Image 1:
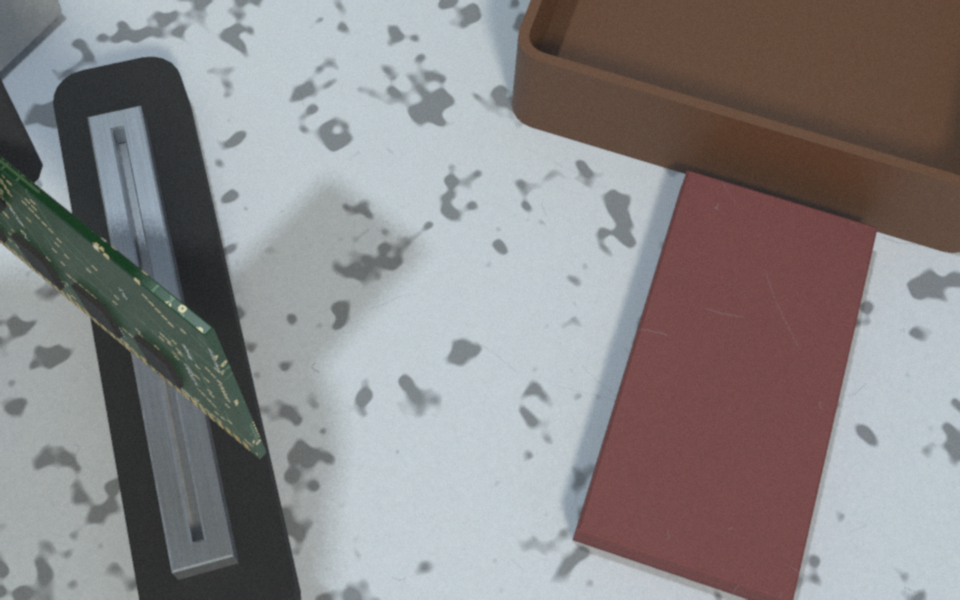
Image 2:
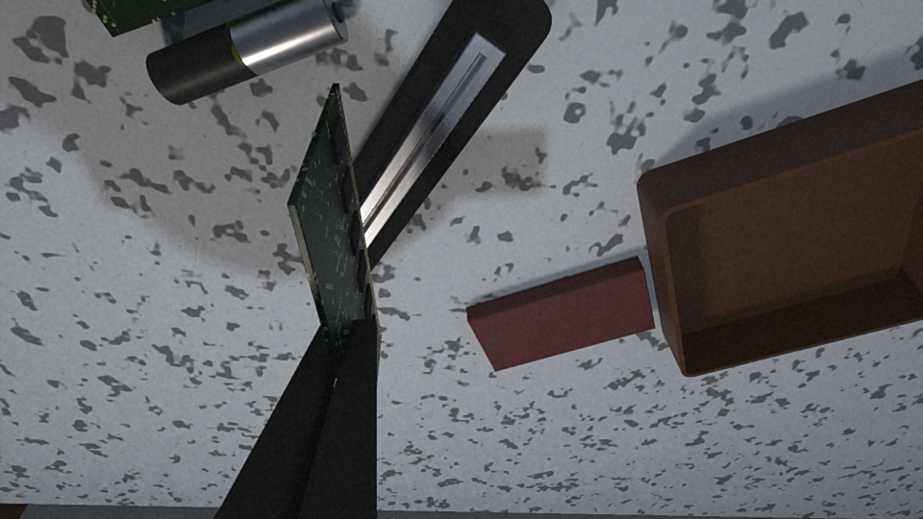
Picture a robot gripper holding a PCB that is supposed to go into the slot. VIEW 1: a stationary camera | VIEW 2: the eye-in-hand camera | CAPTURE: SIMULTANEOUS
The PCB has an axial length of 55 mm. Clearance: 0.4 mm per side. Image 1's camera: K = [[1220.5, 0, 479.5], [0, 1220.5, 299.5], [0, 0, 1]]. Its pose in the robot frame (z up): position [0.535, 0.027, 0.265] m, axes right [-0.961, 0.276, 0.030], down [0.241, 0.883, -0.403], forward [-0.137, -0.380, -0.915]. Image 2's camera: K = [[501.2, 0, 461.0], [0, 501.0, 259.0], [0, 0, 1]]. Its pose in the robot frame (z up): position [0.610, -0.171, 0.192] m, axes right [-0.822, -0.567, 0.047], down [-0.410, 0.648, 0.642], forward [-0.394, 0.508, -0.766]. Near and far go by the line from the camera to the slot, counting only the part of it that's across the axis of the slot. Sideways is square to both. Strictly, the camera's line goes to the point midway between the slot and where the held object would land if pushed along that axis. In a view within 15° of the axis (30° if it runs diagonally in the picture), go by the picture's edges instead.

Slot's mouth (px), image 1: [154, 319]
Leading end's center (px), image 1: [63, 290]
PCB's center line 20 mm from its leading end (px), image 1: [30, 239]
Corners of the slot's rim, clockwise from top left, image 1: [113, 136], [123, 133], [201, 529], [190, 532]
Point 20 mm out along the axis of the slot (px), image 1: [132, 279]
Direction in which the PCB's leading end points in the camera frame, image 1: [-0.04, 0.41, 0.91]
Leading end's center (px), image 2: [362, 234]
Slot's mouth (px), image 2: [406, 167]
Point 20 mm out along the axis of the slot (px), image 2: [404, 196]
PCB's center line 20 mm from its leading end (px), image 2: [355, 276]
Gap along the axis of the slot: 38.8 mm
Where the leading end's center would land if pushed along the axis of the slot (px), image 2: [372, 171]
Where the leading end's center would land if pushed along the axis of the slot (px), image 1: [116, 366]
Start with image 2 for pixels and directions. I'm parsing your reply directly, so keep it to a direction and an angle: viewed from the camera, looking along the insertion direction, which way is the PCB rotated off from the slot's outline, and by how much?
counterclockwise 35°
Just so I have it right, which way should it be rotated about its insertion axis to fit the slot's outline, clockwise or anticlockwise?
Clockwise
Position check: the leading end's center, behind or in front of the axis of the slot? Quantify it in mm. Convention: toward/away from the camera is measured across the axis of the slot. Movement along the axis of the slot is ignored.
4.1 mm behind
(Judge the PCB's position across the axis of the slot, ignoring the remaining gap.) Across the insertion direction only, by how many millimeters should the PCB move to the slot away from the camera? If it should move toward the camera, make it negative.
-4.1 mm
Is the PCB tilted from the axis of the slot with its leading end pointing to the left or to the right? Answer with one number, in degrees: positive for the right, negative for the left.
0
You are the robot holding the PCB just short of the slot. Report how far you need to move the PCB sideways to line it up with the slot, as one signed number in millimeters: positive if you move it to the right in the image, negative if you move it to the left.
+12.0 mm
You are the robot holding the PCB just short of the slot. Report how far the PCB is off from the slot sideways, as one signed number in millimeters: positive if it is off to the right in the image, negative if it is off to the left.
-12.0 mm
